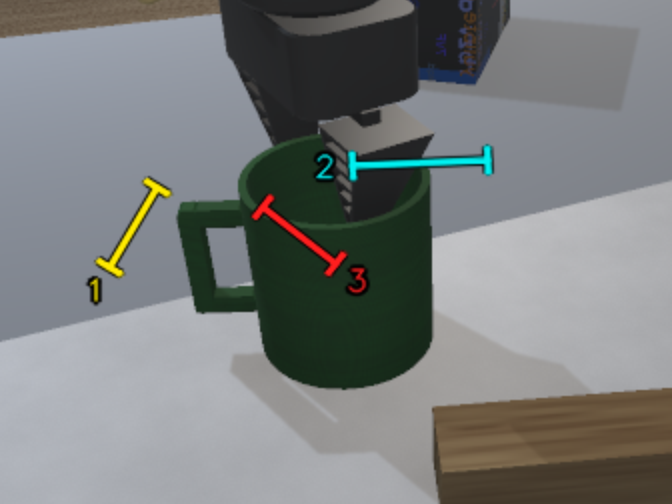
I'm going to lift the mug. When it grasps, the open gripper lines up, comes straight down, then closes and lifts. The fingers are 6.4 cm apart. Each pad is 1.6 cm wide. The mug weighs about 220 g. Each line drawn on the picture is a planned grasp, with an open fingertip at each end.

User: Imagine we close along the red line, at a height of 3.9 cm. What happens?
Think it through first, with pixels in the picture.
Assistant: Open fingertips: (262, 207) and (335, 263)
Way in: clear.
The fingers overlap it by 4.6 cm from their tips.
Width at the pads: 0.7 cm
Once gripped, the pads press on it about 10° from head-on.
Weight: about 220 g
Center of mass: (330, 272), 3.6 cm horizontally from the middle of where it's gripped
The pads can hold that.
Answer: It's held firmly, and lifts cleanly.
